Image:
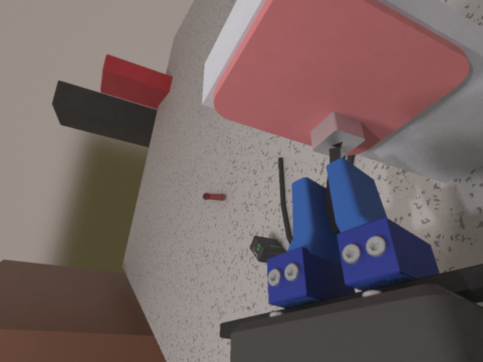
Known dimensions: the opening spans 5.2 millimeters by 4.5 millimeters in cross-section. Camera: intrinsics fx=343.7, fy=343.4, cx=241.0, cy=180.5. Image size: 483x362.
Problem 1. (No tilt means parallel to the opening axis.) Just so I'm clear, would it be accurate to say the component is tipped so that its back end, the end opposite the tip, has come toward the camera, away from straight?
No
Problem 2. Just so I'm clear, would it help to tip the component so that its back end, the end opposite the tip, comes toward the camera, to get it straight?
Yes
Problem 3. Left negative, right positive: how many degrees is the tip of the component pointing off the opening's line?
6.9°
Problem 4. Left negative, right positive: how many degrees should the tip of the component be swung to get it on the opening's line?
-6.9°
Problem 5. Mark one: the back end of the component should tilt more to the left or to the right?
right
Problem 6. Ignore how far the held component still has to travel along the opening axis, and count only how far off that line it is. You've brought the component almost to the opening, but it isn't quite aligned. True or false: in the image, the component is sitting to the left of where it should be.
True
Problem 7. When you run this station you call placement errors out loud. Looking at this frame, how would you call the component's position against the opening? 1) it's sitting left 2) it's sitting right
1
